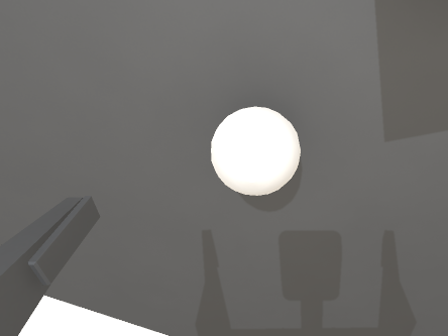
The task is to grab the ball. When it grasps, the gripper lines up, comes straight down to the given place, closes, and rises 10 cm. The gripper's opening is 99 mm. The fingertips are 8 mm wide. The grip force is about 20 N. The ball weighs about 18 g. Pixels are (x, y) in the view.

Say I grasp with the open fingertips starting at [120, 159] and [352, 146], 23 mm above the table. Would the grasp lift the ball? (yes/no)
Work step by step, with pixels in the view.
Way in: clear.
The fingers overlap it by 16 mm from their tips.
Width at the pads: 37 mm
Once gripped, the pads press on it about 10° from head-on.
Weight: about 18 g
Center of mass: [256, 150], 2 mm horizontally from the middle of where it's gripped
The pads can hold that.
Answer: yes
